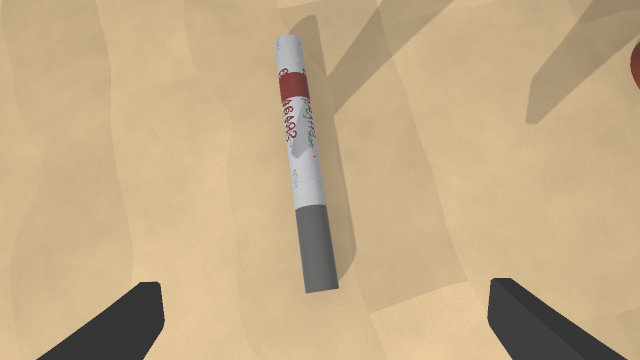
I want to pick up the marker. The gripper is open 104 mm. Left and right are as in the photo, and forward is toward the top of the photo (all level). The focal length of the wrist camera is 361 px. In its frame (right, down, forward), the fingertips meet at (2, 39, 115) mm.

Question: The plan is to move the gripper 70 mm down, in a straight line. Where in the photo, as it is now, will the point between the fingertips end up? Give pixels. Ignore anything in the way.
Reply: (325, 297)

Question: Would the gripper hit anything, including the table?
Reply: Yes.

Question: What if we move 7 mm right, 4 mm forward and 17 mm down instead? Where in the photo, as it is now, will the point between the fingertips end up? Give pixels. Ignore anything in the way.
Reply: (343, 289)

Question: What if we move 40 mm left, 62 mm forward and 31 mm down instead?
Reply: (235, 155)

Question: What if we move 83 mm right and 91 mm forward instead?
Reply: (535, 55)

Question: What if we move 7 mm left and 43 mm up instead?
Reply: (289, 305)
